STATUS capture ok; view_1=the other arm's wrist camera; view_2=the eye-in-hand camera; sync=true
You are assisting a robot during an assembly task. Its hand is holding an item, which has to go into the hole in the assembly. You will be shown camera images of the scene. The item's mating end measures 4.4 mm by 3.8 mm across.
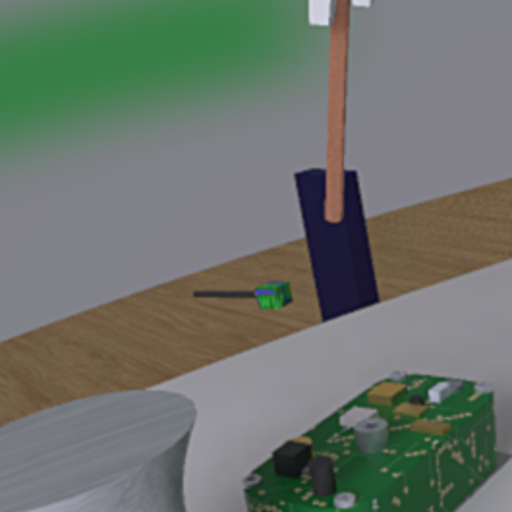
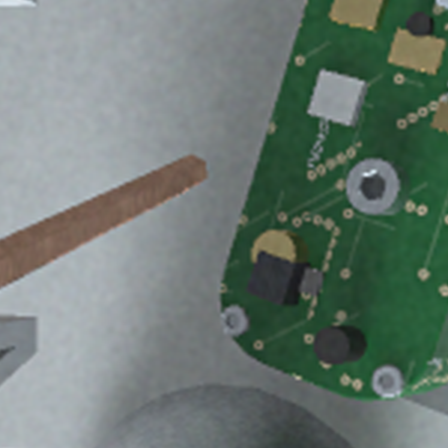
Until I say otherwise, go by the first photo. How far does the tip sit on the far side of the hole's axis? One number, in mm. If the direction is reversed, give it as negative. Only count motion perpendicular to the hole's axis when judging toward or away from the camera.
-0.8

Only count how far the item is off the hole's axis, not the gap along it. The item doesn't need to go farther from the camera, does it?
Yes, it does.

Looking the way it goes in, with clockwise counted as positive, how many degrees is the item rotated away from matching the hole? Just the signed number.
-18

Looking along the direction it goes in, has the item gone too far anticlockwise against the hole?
Yes

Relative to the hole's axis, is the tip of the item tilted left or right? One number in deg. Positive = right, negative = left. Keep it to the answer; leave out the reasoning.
-6

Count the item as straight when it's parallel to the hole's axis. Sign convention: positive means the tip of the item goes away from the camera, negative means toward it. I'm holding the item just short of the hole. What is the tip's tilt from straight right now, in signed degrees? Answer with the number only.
15

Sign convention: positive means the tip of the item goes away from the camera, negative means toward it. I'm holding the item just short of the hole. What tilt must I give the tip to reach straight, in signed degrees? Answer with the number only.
-15
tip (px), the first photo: [334, 218]
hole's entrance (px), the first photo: [370, 425]
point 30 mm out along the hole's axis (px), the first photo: [358, 319]
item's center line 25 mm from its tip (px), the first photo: [336, 127]
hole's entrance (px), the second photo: [372, 186]
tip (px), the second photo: [193, 170]
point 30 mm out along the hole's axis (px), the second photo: [299, 171]
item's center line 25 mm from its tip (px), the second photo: [129, 201]
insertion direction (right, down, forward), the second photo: [0.52, 0.06, 0.85]
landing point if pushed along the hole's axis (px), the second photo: [353, 198]
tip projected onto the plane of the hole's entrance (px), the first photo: [357, 428]

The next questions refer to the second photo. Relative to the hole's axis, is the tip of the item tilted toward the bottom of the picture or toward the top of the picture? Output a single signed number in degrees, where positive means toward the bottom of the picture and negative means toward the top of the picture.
-10
